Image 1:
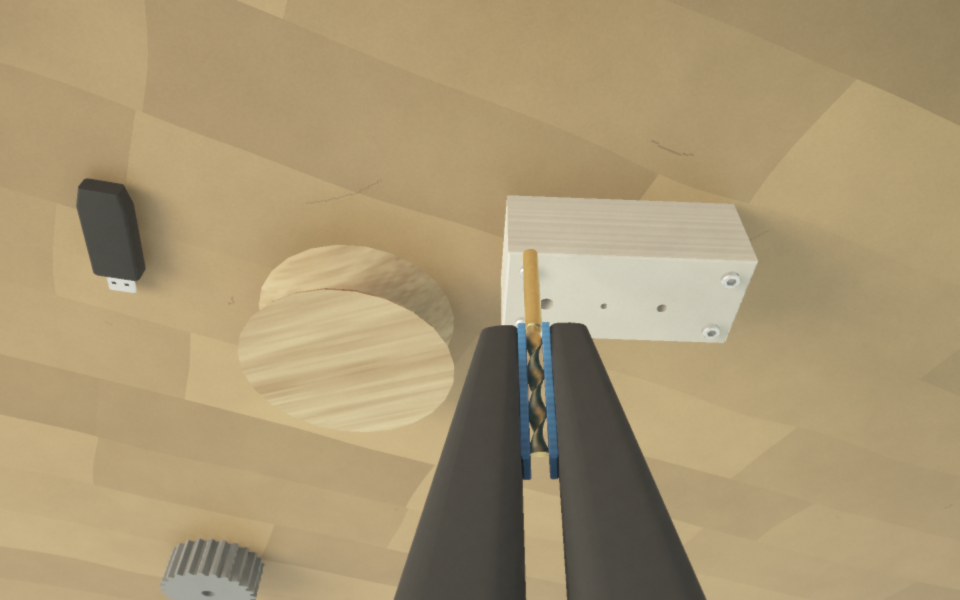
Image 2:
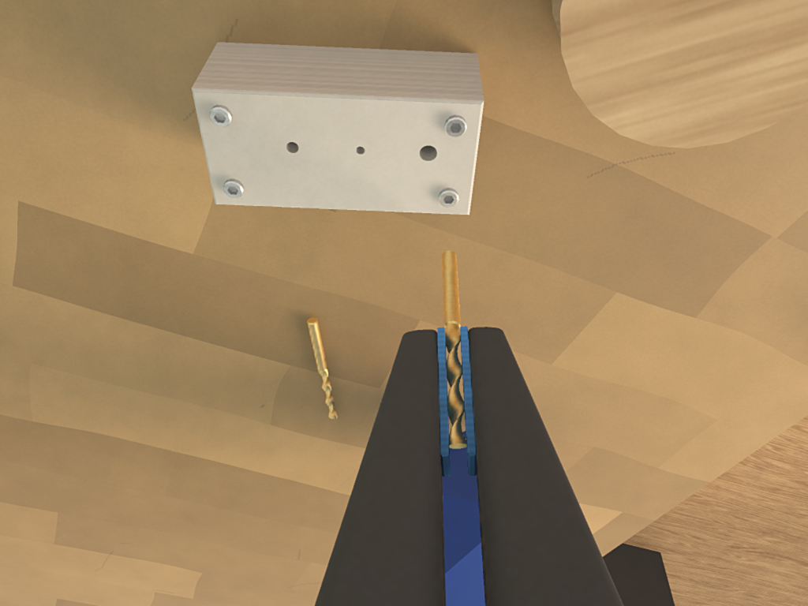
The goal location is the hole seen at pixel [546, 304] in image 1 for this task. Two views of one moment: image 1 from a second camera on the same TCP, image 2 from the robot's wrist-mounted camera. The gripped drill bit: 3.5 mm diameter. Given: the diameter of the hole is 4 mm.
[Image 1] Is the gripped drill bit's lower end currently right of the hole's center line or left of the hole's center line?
left
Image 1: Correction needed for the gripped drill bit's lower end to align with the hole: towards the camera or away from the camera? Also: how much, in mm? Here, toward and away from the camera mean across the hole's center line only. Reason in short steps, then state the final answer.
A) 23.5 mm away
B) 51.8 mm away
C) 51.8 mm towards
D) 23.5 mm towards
Image 1: leading end at [530, 253], hole at [546, 304]
Image 2: leading end at [449, 255], hole at [428, 153]
Let g be the gap along the axis, d the offset away from image 1's camera, and s the offset to the right in image 1
s ≈ -3.1 mm
In image 1 it looks -11.8 mm out along the axis: 0.69 g + 0.72 d + 0.01 s = -11.8
In image 2 it looks 23.8 mm out along the axis: 0.51 g - 0.86 d + 0.06 s = 23.8
Solving: g = 7.4 mm, d = -23.5 mm
Final answer: A
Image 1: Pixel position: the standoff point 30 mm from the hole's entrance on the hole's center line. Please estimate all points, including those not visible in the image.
[552, 395]
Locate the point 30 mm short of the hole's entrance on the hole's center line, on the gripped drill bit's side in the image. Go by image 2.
[428, 236]
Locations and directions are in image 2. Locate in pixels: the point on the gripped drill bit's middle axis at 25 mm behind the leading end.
[452, 330]
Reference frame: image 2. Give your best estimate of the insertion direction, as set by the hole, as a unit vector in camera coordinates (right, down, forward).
[0.02, -0.70, 0.72]
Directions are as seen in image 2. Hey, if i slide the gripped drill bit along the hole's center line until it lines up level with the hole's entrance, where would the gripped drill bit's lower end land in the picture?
[448, 235]
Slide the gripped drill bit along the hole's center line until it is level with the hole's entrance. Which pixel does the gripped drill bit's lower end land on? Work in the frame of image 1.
[529, 233]
